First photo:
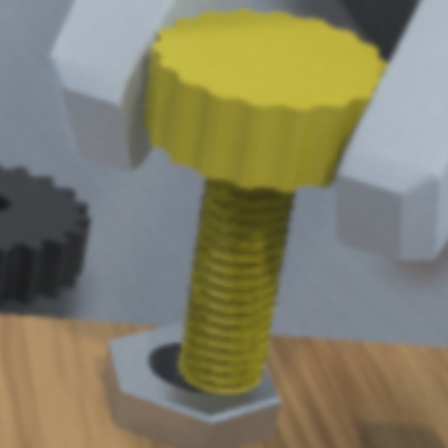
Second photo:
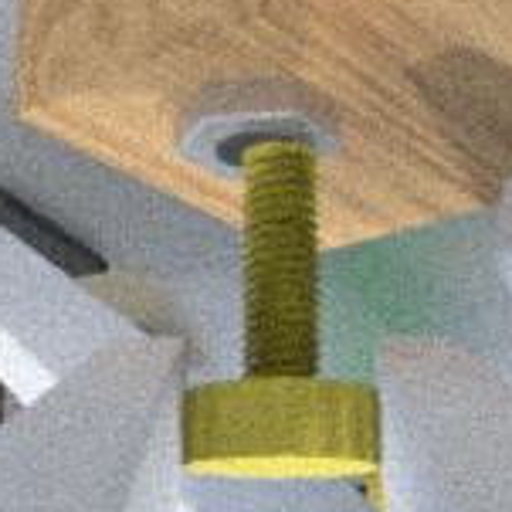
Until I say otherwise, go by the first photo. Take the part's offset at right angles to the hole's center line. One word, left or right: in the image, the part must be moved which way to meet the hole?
left

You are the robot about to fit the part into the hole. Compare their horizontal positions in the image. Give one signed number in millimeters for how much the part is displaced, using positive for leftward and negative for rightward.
-2 mm

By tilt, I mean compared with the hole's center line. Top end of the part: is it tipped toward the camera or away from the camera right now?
toward

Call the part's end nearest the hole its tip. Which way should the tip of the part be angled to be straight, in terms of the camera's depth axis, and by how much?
Toward the camera, 5°

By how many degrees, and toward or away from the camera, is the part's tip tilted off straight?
5 degrees, away from the camera.

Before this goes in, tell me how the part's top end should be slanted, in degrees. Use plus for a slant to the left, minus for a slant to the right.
-3°

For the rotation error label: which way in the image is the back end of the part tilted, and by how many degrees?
Left, 3°

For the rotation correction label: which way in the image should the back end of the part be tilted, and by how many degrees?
Right, 3°
